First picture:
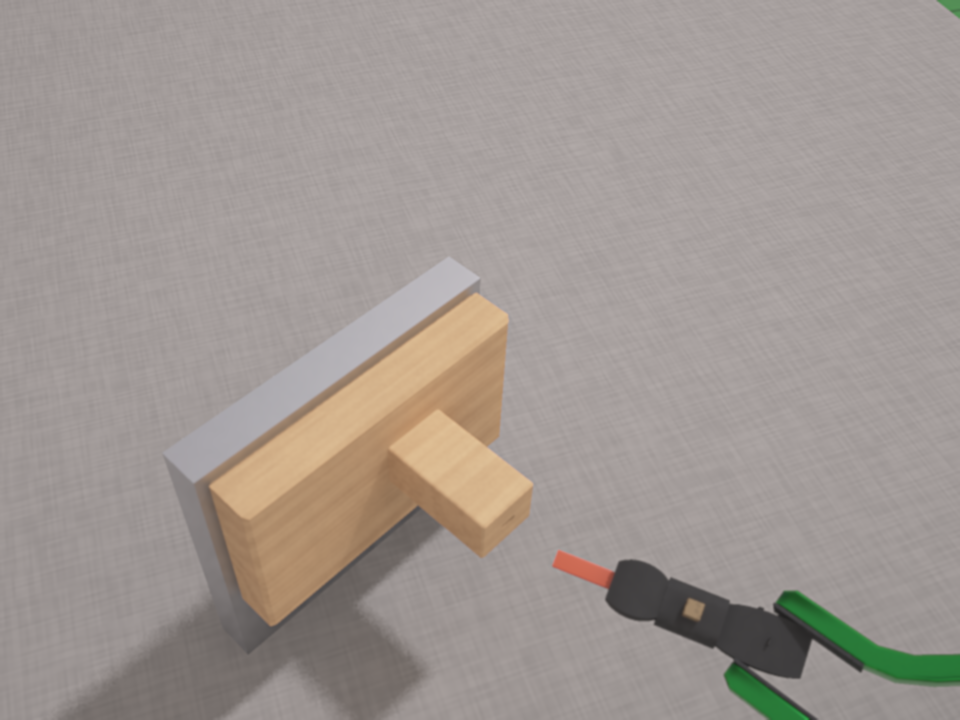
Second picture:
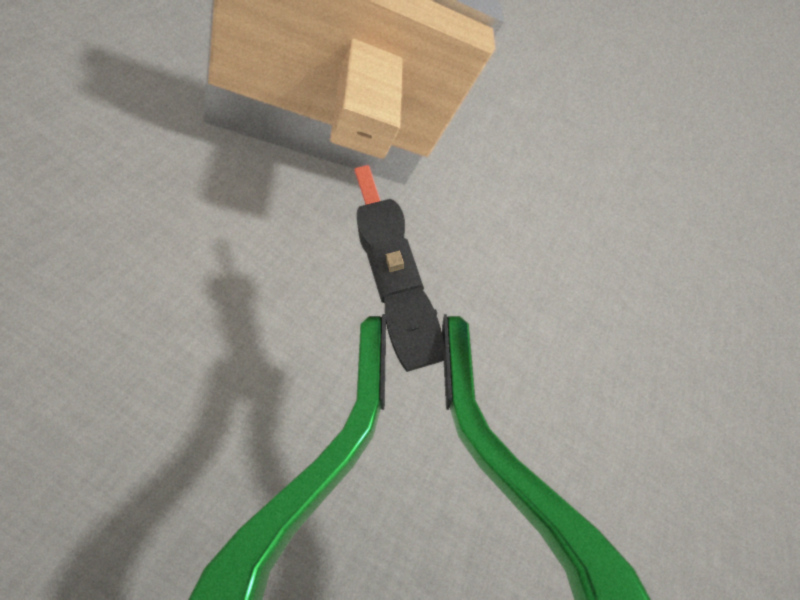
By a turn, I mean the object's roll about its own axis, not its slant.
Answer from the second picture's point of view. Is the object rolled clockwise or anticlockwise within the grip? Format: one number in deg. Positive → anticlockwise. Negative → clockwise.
-1.3
